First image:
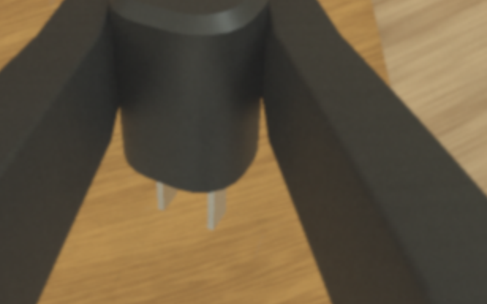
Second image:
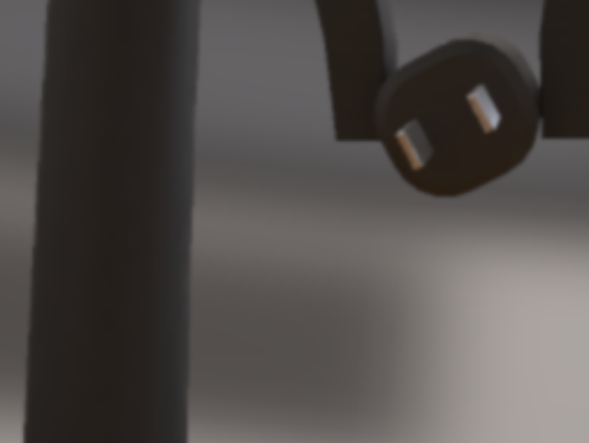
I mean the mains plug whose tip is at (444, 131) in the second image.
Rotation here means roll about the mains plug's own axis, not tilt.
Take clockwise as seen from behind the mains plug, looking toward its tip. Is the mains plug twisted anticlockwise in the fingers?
no
